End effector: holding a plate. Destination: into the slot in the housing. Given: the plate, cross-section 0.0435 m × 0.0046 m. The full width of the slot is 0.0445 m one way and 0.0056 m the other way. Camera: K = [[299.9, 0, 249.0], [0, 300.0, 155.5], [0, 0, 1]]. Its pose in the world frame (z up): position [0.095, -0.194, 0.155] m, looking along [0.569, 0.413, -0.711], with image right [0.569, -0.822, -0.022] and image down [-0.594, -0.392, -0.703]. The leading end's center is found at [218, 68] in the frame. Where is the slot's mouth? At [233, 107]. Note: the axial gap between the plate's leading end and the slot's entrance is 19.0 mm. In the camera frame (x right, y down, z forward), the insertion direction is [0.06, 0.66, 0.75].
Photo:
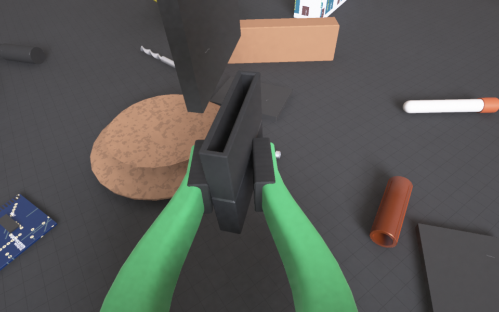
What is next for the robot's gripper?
Move the plate 3.3 mm to the right and 3.5 mm away from the viewer. Then push it straight in.

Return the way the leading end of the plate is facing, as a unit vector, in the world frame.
[0.07, 0.00, -1.00]

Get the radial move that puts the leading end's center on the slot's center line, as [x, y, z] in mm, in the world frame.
[4.8, 0.0, 0.3]
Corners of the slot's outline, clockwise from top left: [241, 73], [254, 74], [222, 151], [206, 148]
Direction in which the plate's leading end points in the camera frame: [0.06, 0.66, 0.75]
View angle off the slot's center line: 51 deg
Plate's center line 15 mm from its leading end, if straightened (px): [210, 22]
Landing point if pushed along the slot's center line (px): [225, 114]
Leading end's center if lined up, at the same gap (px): [227, 61]
